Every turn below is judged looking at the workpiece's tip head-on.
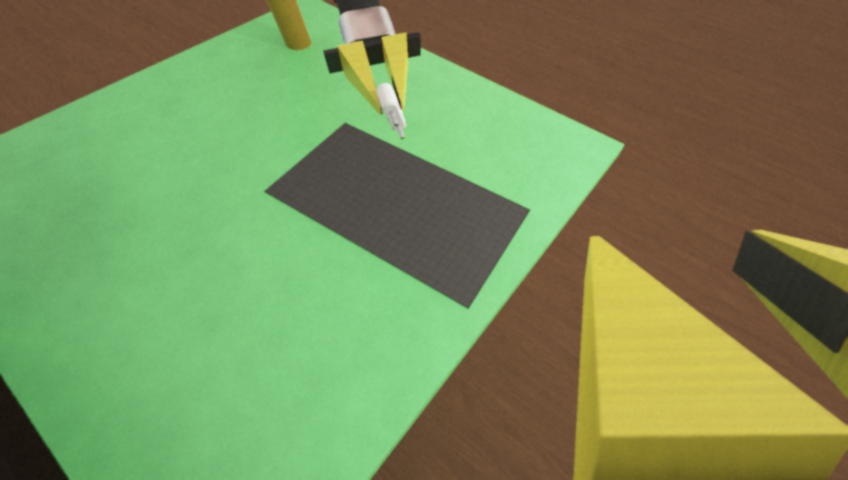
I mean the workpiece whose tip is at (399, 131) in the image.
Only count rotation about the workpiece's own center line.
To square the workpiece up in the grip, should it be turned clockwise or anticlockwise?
clockwise
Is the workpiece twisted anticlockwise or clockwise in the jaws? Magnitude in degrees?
anticlockwise, 13 deg
